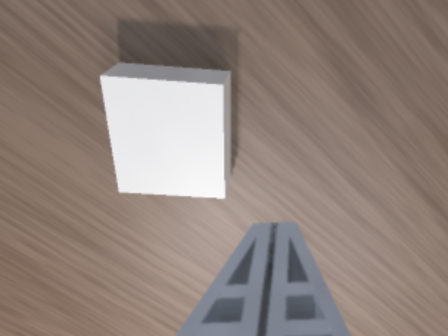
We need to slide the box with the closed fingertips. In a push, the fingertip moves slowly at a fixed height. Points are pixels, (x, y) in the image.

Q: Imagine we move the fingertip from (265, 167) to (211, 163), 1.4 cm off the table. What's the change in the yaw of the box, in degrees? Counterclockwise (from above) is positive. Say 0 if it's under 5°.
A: -11
